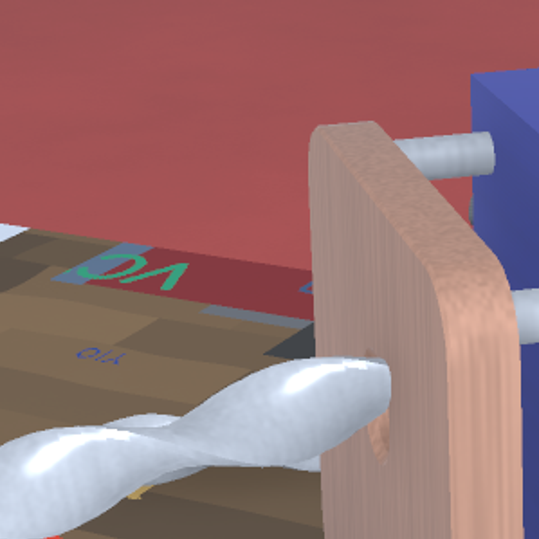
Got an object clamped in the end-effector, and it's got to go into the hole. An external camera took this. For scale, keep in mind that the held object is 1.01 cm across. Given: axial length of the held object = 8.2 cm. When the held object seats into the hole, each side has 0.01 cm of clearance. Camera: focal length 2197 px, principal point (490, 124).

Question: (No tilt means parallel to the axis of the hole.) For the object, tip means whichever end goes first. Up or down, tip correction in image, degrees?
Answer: Down 9°

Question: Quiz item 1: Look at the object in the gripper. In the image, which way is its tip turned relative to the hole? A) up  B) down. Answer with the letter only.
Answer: A

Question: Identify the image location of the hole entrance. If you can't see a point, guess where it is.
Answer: (375, 406)

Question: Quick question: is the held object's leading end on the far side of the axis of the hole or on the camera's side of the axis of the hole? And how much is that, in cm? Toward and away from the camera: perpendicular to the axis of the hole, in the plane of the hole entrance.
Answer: Camera's side, 0.65 cm

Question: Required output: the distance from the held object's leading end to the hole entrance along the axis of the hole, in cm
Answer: 0.05 cm

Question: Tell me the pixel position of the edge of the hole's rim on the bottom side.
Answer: (381, 456)

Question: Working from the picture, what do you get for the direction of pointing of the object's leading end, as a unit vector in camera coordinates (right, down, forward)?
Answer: [0.91, -0.23, 0.34]

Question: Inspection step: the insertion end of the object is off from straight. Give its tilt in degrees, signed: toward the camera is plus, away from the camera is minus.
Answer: -4°

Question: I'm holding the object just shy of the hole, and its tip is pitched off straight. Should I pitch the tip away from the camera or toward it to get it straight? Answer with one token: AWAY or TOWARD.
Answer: TOWARD

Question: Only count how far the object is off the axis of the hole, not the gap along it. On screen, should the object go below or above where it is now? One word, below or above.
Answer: below

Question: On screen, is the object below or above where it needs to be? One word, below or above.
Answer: above

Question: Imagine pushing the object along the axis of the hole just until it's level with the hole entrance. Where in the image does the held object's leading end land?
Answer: (385, 385)

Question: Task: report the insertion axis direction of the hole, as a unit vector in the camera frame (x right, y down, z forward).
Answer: [0.96, -0.09, 0.26]

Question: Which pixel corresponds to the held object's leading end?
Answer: (380, 386)
